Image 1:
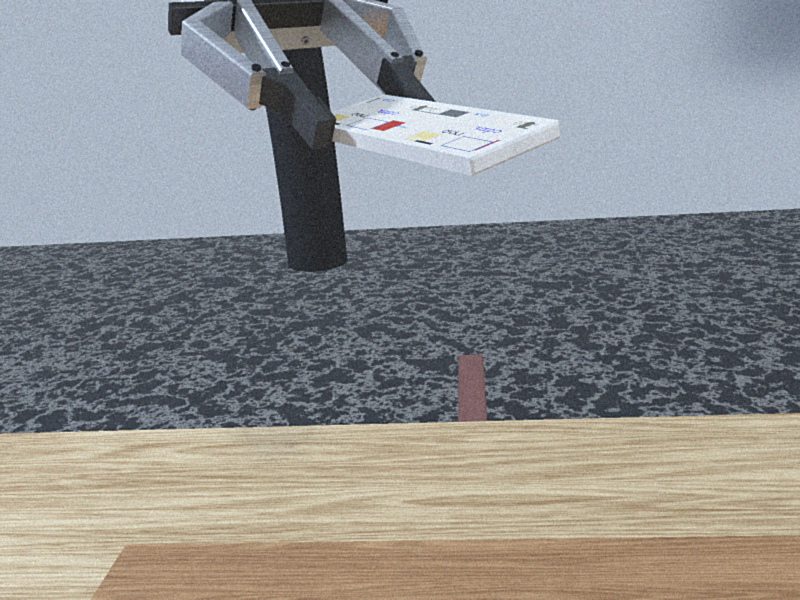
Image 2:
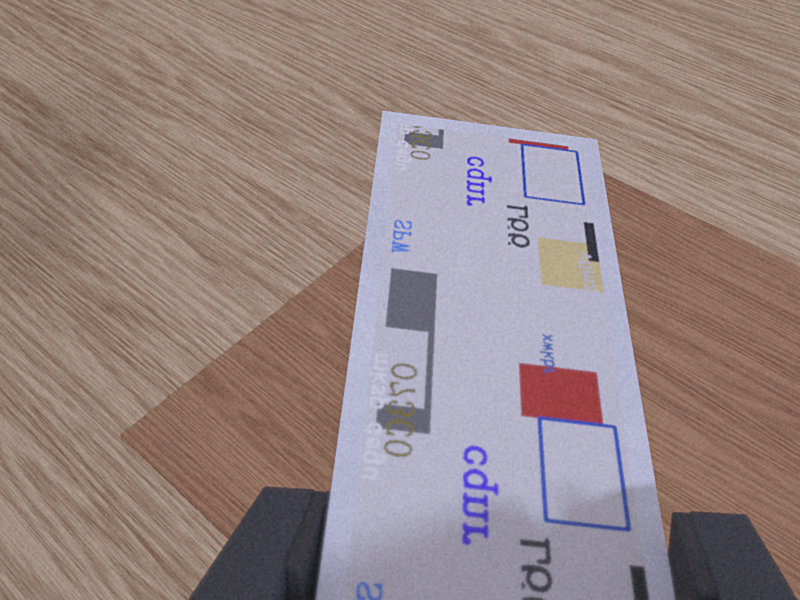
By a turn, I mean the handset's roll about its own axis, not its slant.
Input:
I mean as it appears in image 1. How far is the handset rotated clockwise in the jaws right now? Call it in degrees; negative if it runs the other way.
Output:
-10
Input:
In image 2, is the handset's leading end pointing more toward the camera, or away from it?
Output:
away
